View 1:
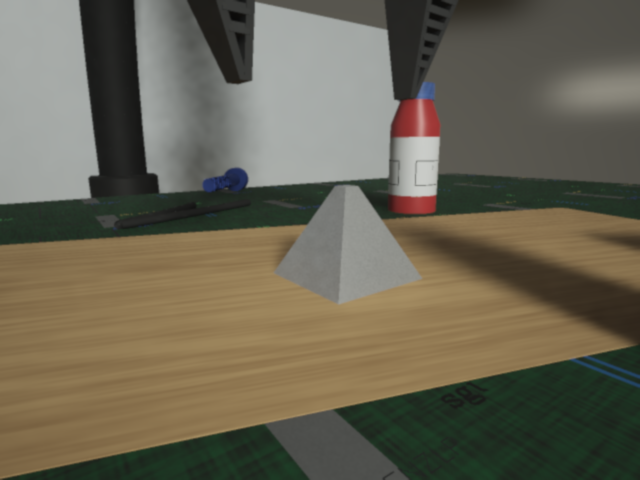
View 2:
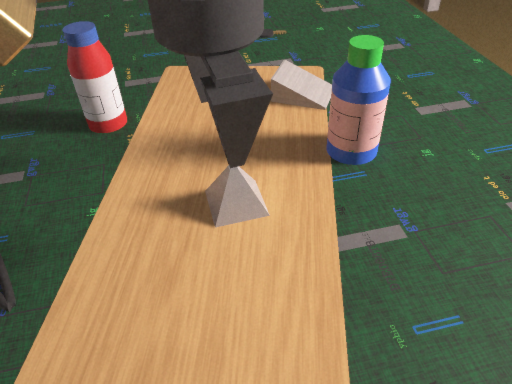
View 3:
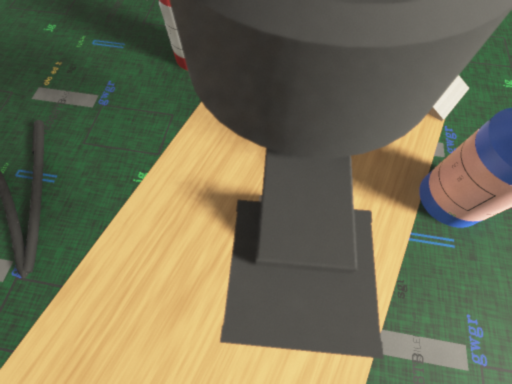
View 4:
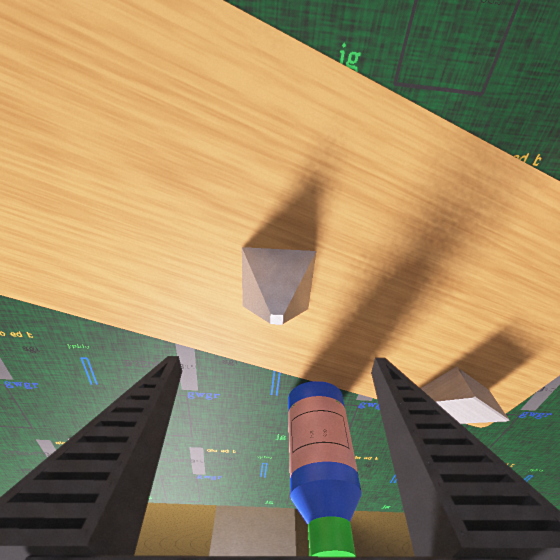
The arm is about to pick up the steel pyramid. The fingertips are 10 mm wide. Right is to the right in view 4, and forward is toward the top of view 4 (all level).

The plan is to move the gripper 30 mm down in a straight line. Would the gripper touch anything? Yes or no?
No
